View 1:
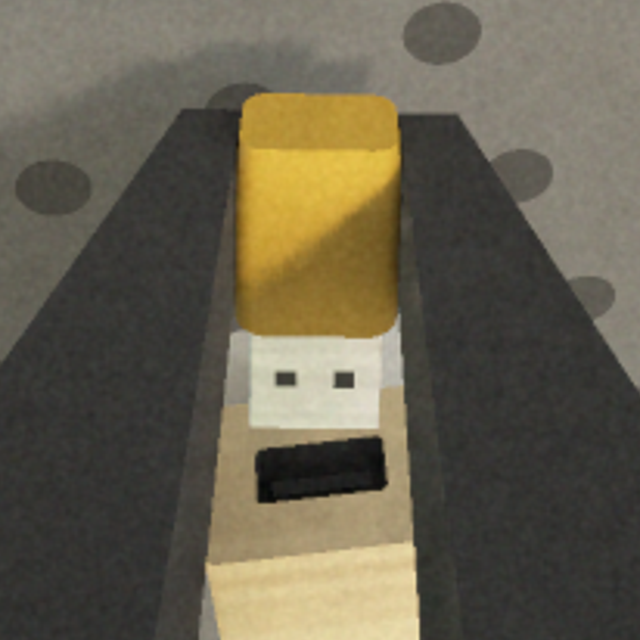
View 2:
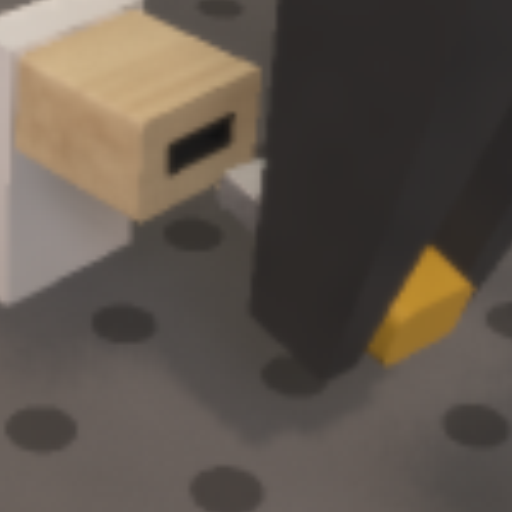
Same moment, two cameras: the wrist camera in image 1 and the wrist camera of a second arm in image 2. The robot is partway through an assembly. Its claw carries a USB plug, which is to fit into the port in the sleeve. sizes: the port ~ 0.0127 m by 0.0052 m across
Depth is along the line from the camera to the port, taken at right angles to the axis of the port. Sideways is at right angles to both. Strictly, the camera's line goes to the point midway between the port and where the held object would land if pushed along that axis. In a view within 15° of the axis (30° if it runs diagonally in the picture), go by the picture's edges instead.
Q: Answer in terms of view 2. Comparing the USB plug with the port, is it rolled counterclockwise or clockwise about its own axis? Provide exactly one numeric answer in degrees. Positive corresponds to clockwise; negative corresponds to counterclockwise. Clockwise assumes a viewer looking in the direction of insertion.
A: 4

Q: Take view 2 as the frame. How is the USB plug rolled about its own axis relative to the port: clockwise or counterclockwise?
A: clockwise

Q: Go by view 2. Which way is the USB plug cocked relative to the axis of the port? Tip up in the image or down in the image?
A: up

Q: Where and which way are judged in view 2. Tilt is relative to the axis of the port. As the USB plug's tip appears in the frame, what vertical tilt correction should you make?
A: Tip tilted down
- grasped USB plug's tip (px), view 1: (314, 410)
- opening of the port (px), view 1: (320, 469)
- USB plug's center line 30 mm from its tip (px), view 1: (319, 128)
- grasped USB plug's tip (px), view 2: (253, 172)
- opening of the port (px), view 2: (200, 144)
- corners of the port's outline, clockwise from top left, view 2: (167, 143), (235, 110), (231, 145), (165, 179)
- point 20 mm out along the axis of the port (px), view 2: (323, 208)
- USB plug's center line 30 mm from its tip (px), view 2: (424, 321)
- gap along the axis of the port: 8.9 mm
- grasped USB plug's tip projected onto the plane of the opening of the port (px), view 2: (200, 144)
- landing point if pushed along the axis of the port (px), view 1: (321, 469)
